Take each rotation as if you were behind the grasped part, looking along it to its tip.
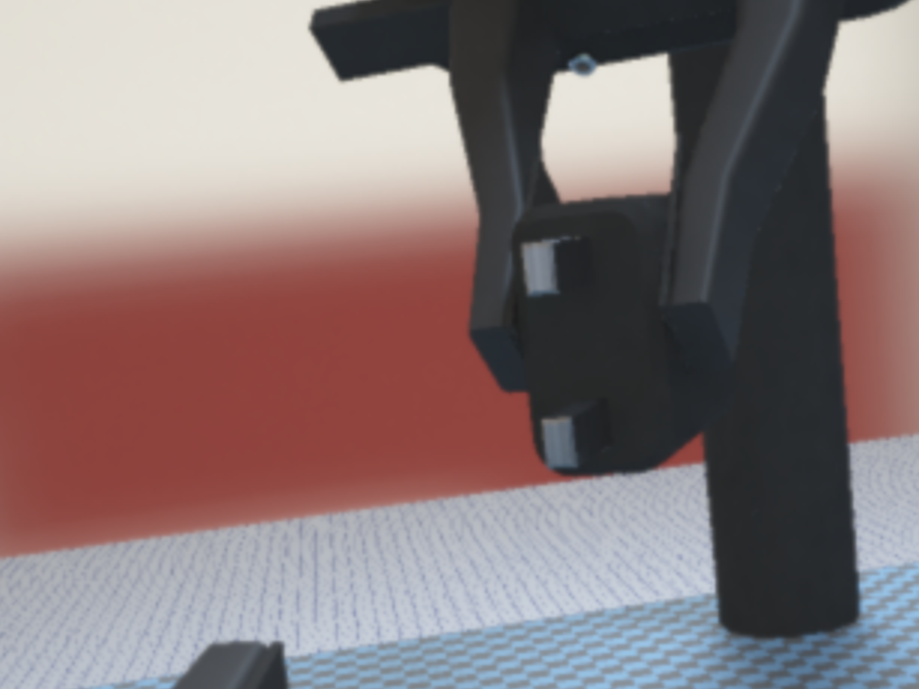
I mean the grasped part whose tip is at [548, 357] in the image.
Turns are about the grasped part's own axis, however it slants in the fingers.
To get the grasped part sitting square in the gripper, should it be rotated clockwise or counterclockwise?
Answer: Clockwise
